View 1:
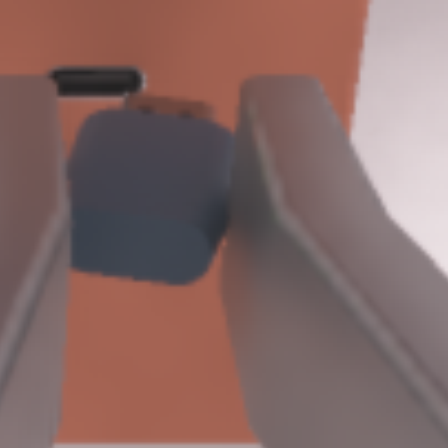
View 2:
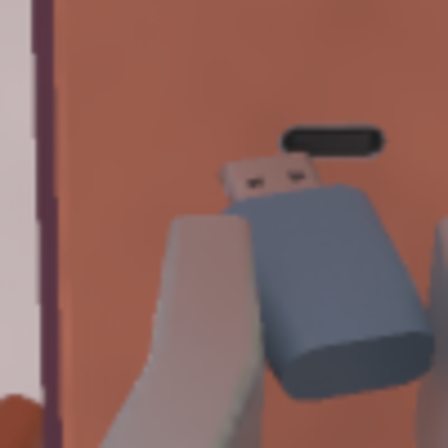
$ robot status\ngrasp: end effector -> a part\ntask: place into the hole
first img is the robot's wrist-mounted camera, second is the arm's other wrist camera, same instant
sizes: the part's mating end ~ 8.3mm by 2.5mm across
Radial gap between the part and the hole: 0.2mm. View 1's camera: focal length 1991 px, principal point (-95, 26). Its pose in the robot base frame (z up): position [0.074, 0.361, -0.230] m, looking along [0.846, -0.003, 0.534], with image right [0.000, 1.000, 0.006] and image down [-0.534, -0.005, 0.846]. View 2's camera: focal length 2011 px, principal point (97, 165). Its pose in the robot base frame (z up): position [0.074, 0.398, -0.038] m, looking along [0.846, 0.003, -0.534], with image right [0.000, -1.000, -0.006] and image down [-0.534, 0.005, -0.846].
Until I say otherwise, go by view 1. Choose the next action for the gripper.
Swing the part's back end 12.1° right and 10.2° to the far side, pivoting on its leading end. Move the part 6.2 mm left and 1.4 mm to the near side. Then push it straight in.

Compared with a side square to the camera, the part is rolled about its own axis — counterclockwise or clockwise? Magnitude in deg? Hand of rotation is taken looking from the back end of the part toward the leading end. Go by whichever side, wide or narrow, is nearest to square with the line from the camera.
9.7° counterclockwise
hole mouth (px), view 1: (94, 81)
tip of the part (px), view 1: (169, 108)
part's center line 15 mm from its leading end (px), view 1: (146, 188)
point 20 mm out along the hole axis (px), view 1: (114, 216)
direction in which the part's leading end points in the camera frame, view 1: [0.24, -0.40, 0.88]
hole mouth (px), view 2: (332, 141)
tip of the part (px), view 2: (263, 166)
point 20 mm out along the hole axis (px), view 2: (357, 274)
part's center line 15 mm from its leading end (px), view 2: (320, 283)
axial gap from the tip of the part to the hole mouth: 4.2 mm
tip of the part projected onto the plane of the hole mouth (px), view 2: (260, 140)
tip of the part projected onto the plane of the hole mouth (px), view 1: (164, 82)

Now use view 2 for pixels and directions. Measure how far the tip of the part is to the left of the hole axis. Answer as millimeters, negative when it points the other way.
+6.2

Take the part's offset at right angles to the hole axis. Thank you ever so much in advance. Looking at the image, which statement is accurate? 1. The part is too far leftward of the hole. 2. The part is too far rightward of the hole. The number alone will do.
1
